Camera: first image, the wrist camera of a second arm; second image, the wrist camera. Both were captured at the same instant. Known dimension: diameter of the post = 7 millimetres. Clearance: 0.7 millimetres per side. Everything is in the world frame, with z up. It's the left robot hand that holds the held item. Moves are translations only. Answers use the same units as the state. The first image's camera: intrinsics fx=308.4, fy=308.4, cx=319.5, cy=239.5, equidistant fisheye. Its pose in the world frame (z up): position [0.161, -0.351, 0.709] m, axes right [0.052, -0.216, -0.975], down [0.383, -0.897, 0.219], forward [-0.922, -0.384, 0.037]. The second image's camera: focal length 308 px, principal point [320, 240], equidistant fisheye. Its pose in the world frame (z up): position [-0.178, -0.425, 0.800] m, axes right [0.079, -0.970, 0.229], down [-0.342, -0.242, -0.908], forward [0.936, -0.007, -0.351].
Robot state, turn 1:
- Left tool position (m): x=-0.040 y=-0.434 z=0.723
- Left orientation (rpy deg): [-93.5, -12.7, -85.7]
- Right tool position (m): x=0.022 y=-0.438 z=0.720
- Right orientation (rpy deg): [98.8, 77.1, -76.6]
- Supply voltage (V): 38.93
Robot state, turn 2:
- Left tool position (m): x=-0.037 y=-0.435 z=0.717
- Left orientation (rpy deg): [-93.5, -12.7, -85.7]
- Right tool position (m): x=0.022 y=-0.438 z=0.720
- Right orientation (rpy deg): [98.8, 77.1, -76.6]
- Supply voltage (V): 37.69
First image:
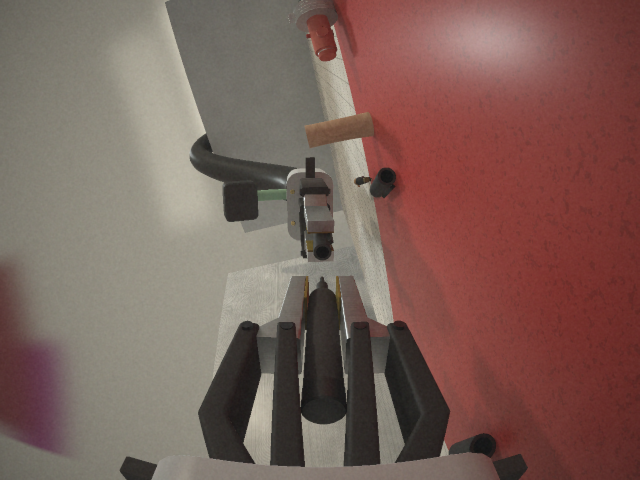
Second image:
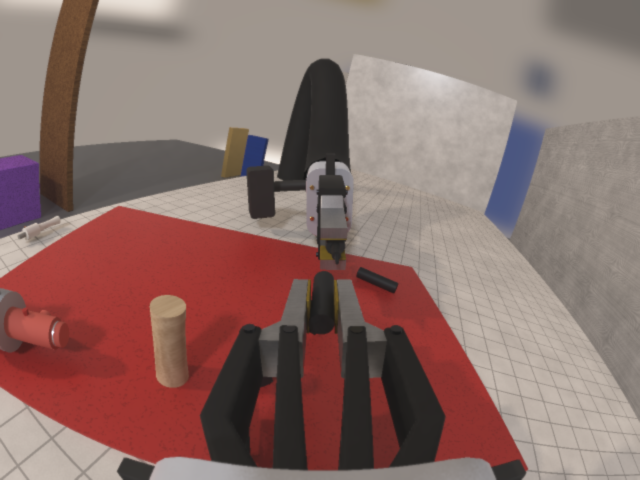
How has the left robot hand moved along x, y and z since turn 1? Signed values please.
x=0.003 y=-0.001 z=-0.006
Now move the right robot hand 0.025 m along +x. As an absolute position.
x=0.047 y=-0.438 z=0.720
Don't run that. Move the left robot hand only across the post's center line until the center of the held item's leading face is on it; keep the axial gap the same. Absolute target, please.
x=-0.036 y=-0.443 z=0.719
